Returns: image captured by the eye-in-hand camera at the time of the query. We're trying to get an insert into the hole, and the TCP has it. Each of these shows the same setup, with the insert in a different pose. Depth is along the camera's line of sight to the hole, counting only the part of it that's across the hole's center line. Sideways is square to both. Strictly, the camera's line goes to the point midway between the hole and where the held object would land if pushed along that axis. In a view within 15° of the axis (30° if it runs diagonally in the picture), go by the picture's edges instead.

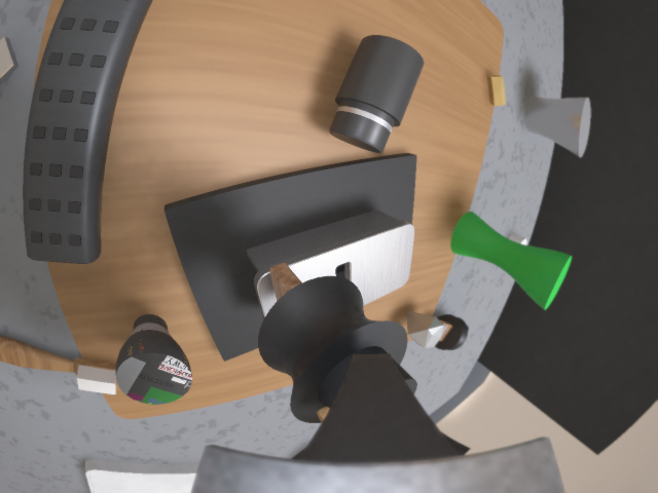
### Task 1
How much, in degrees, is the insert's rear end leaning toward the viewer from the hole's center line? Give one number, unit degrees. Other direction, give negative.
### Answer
0

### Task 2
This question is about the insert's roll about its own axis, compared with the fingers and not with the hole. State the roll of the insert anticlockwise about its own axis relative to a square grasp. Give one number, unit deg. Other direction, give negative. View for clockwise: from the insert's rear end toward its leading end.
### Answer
0

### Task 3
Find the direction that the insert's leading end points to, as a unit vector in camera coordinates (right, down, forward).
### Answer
[-0.53, -0.42, 0.74]

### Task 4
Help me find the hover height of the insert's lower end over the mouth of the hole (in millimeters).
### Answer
5.1 mm

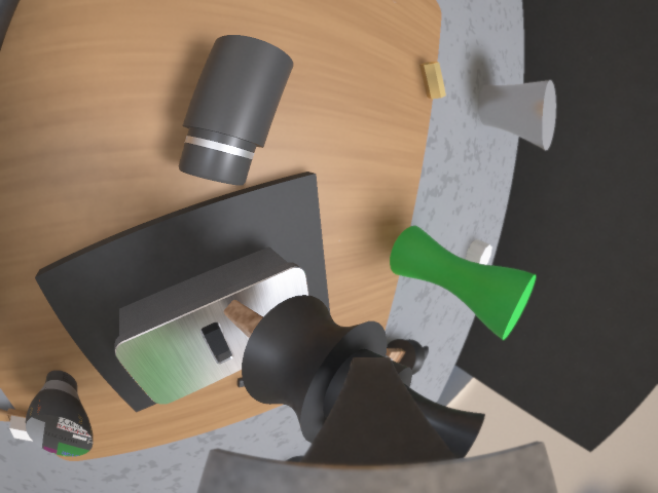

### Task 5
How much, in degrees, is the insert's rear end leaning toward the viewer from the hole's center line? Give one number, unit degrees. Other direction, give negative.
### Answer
3

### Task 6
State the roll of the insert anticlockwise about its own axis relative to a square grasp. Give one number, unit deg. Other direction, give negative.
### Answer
18

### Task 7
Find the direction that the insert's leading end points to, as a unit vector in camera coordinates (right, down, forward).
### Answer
[-0.78, -0.21, 0.58]

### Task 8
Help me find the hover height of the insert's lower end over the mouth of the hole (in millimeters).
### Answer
7.0 mm

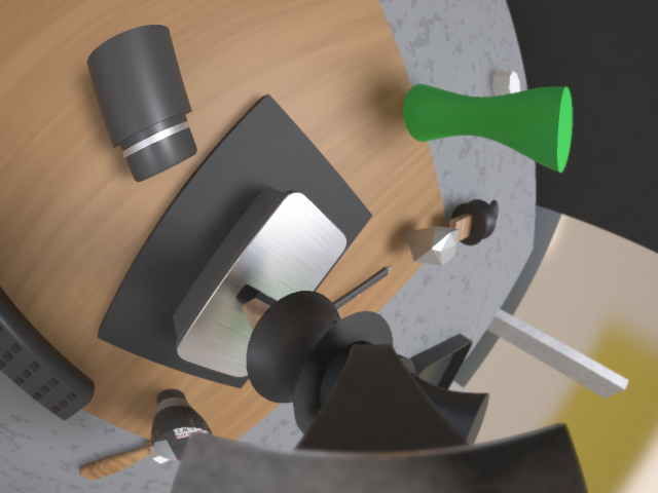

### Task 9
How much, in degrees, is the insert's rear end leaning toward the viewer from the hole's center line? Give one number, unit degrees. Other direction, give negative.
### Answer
7

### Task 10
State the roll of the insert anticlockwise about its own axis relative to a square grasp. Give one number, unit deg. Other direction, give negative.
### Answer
-2

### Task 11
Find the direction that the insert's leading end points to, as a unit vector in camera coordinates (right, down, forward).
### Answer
[-0.70, -0.13, 0.70]

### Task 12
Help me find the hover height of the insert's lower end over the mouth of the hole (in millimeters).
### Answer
10.1 mm

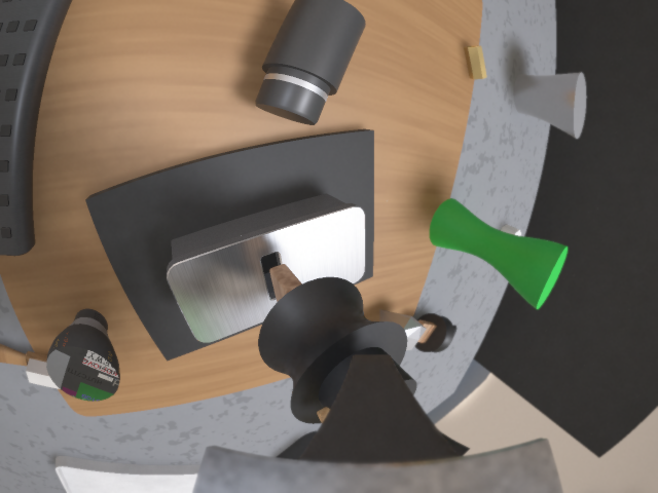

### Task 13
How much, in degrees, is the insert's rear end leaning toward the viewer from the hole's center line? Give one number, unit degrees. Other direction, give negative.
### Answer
0

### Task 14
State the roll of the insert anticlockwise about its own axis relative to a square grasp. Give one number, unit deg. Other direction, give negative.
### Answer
0

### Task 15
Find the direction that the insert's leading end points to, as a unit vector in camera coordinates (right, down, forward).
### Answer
[-0.53, -0.42, 0.74]

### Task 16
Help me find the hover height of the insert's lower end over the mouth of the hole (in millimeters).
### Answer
7.0 mm

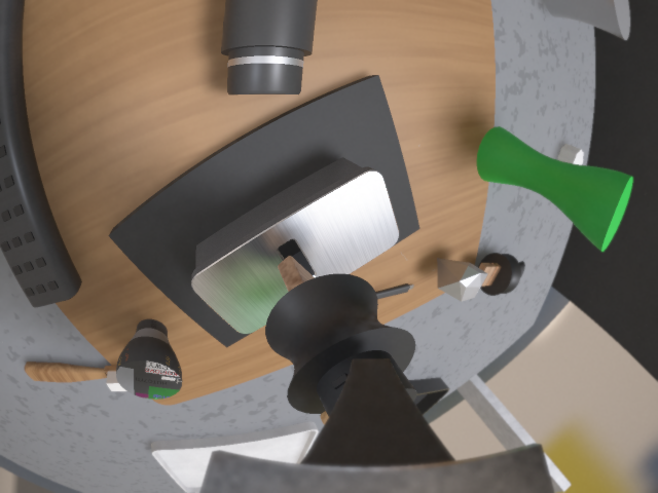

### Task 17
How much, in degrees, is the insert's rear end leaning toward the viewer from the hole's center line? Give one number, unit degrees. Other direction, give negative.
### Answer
0

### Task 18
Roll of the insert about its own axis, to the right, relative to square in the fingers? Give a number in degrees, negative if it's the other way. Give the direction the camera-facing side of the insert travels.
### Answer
-31

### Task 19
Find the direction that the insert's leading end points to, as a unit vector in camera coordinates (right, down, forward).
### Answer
[-0.40, -0.50, 0.76]

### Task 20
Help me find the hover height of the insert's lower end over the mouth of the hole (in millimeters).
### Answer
4.6 mm

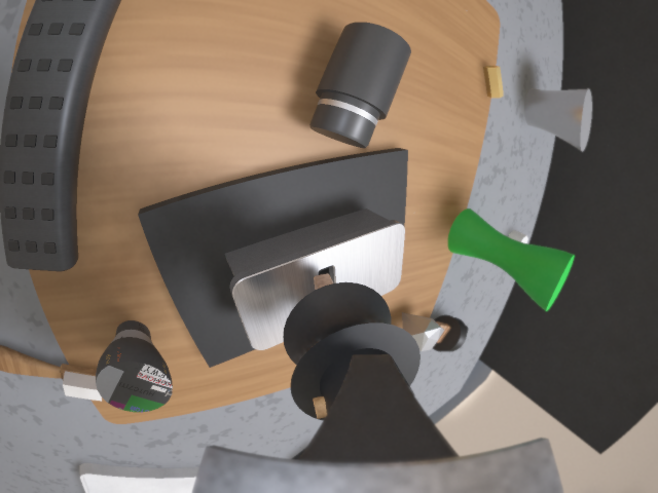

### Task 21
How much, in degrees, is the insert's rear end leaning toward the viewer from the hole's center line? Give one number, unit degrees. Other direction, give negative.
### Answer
17

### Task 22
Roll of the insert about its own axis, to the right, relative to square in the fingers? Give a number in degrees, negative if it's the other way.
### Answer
2

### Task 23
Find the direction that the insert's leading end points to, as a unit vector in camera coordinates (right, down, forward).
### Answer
[-0.24, -0.34, 0.91]

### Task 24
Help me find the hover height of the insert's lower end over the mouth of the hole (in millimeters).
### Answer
5.2 mm

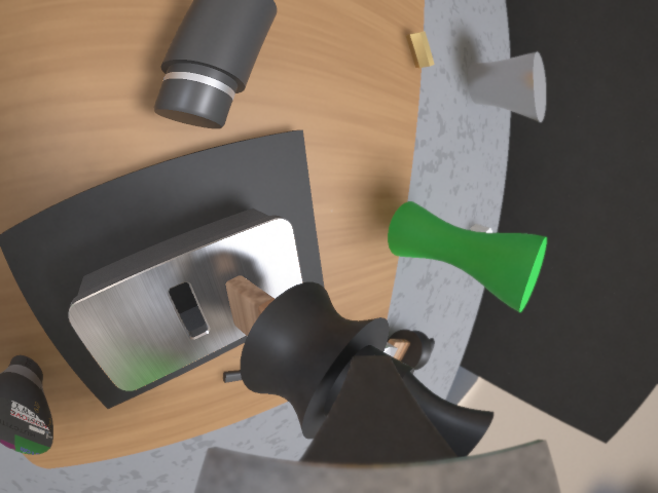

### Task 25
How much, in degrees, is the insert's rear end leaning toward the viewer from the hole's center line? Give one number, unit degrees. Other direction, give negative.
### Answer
-10

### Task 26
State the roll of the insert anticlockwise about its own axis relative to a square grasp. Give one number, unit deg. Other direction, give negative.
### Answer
-6

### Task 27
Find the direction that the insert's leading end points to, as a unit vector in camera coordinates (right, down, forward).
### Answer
[-0.79, -0.34, 0.51]

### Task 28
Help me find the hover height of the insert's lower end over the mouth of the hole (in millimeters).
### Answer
1.8 mm

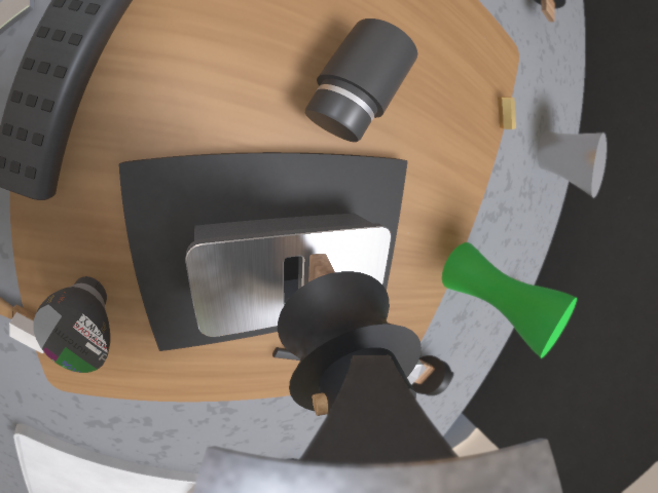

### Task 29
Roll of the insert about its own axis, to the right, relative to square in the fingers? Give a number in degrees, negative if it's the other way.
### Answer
8

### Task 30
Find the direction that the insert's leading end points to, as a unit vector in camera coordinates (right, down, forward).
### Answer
[-0.28, -0.49, 0.82]

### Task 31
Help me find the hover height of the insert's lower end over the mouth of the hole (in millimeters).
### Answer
2.4 mm
